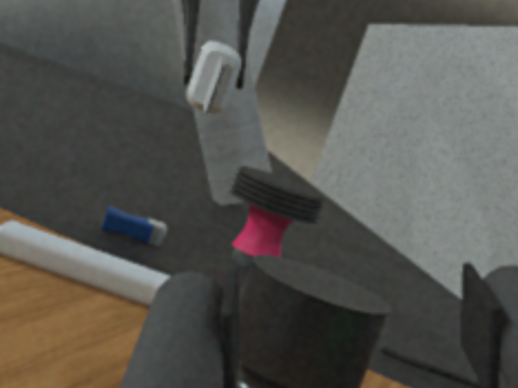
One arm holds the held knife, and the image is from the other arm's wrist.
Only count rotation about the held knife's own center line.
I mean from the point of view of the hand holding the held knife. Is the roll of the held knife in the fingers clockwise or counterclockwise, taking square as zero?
counterclockwise
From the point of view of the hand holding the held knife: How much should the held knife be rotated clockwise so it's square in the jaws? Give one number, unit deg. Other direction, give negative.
16.1
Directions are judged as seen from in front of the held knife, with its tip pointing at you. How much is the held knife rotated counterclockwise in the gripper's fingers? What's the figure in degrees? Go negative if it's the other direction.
-16.1
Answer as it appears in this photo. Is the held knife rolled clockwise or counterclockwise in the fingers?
clockwise
